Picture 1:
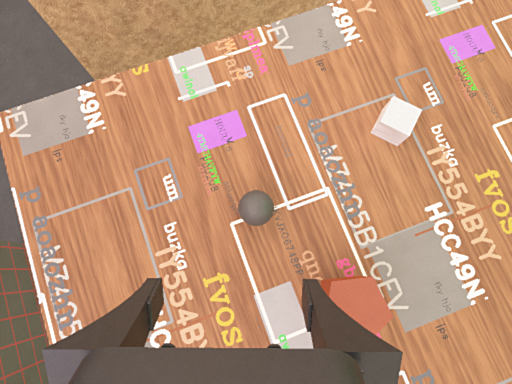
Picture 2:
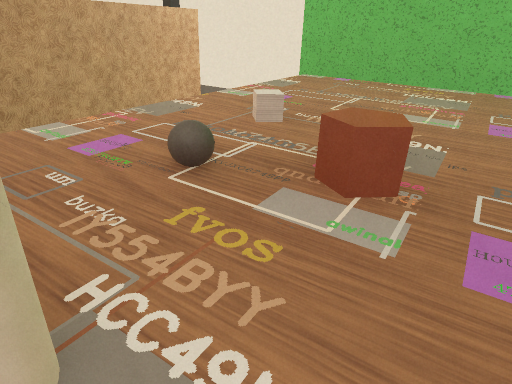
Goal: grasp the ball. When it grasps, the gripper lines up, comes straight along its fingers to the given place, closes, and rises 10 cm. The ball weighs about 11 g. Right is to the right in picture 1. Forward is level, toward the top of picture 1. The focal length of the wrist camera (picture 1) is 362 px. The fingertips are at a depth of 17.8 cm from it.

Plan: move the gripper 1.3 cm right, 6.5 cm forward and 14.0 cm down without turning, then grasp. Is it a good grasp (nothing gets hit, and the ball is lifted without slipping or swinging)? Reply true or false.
true
